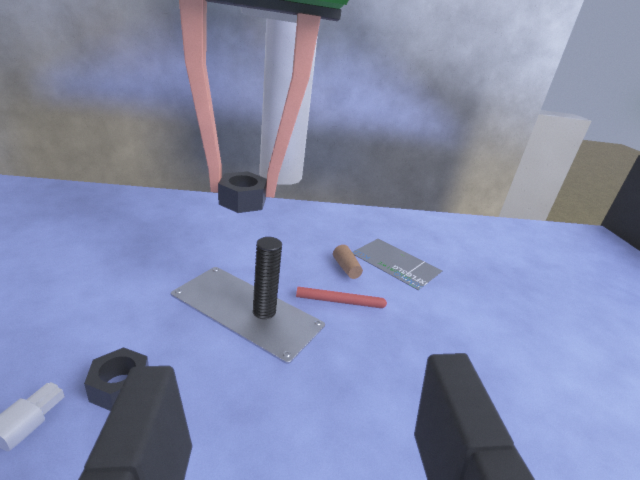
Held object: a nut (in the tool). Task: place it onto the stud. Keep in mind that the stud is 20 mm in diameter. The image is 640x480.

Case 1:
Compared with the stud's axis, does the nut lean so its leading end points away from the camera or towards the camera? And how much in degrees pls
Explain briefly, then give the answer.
If it were straight, the nut would be seen about 65° from end-on
It's seen about 63° from end-on
Its upper end leans 65 - 63 = 2° towards the camera, so its leading end points away from the camera
=> 2° away

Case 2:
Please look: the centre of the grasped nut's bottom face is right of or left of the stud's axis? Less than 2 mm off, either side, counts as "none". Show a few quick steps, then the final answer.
Leading end at (242, 202), stud at (269, 242)
Gap along the axis ≈ 24.1 mm
Pushed straight on, it lands at (241, 230)
Its miss has a component of 28.2 px left
Scale that way ≈ 1.33 px/mm
Offset = 28.2 / 1.33 = 21.2 mm
=> Left

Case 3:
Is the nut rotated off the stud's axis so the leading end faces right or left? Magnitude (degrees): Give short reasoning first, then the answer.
Leading end at (242, 202)
10 mm back along its center line: (243, 189)
If it were straight, that would be at (243, 189)
The difference has a component of 0.1 px left
At about 1.39 px/mm, that's 0.1 / 1.39 = 0.1 mm
Its upper end leans asin(0.1 / 10) = 1° that way, so its leading end points right
=> 1° right

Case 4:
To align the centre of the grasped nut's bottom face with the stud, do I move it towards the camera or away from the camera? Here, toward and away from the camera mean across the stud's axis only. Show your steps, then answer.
Leading end at (242, 202), stud at (269, 242)
Gap along the axis ≈ 24.1 mm
Pushed straight on, it lands at (241, 230)
Its miss has a component of 10.9 px away from the camera
Scale that way ≈ 0.65 px/mm
Offset = 10.9 / 0.65 = 16.8 mm
=> Towards

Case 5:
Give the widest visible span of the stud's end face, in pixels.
24

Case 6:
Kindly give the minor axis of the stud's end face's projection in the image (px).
12

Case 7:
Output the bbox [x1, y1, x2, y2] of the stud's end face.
[257, 236, 281, 248]

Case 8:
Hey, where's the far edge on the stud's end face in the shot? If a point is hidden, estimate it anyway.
(269, 236)

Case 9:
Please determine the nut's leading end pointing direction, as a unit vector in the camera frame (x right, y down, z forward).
[-0.12, 0.84, 0.52]

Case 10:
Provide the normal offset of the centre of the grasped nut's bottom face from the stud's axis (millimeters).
27.1
